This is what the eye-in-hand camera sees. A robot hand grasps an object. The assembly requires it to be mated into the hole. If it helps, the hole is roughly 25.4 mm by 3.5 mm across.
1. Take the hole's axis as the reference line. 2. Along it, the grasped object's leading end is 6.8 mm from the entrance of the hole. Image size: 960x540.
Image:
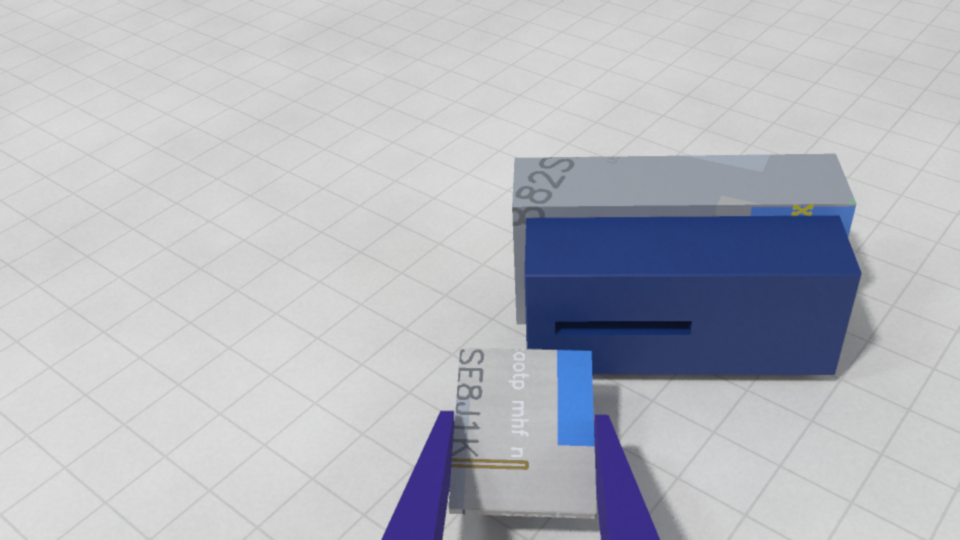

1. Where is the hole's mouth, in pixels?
[622, 328]
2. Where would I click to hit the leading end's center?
[525, 352]
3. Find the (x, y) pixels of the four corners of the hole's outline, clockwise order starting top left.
[554, 321], [692, 321], [690, 335], [554, 334]
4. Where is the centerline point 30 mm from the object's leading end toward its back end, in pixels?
[522, 502]
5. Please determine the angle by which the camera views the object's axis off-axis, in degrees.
55 degrees
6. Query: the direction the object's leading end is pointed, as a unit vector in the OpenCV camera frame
[0.05, -0.77, 0.64]
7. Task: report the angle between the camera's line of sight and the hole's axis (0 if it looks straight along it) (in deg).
44 degrees
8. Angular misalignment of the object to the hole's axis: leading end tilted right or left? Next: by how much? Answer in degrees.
0 degrees
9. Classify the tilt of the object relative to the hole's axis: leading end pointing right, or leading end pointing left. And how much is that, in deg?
0 degrees
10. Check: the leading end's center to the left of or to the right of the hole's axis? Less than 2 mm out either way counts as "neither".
Left
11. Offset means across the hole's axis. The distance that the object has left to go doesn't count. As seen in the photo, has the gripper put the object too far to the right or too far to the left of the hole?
It has put it too far to the left.
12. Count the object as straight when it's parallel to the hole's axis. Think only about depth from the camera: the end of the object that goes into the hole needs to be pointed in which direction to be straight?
Away from the camera
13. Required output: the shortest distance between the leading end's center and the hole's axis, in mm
18.1 mm
